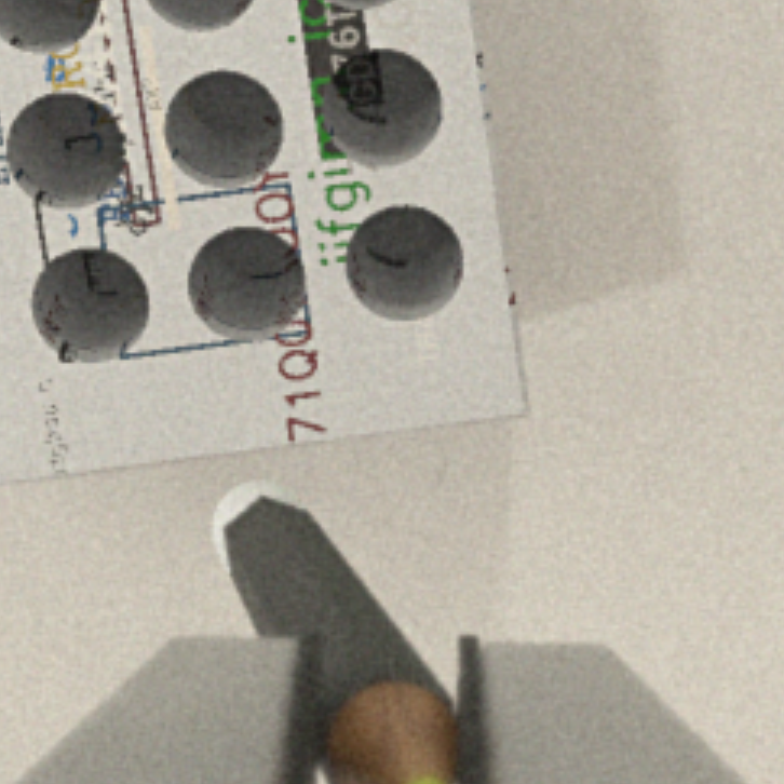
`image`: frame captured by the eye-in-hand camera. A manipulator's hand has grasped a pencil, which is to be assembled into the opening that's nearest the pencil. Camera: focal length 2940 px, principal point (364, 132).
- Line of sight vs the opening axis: 13°
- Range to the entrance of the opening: 33.6 cm
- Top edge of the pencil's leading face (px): (259, 490)
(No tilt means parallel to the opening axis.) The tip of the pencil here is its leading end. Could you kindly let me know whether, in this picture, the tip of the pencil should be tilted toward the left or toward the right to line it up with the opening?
The tip should be tilted toward the right.
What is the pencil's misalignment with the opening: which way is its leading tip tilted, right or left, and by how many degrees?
Left, 7 degrees
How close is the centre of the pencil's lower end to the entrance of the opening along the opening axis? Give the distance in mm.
Unclear from nearly end-on: about 72 to 106 mm. A side view would settle it.
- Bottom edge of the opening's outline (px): (247, 342)
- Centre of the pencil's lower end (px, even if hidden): (259, 527)
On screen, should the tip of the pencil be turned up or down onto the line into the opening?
up
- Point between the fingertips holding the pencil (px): (388, 695)
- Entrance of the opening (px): (247, 284)
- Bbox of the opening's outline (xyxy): [187, 226, 306, 342]
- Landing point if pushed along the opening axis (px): (298, 285)
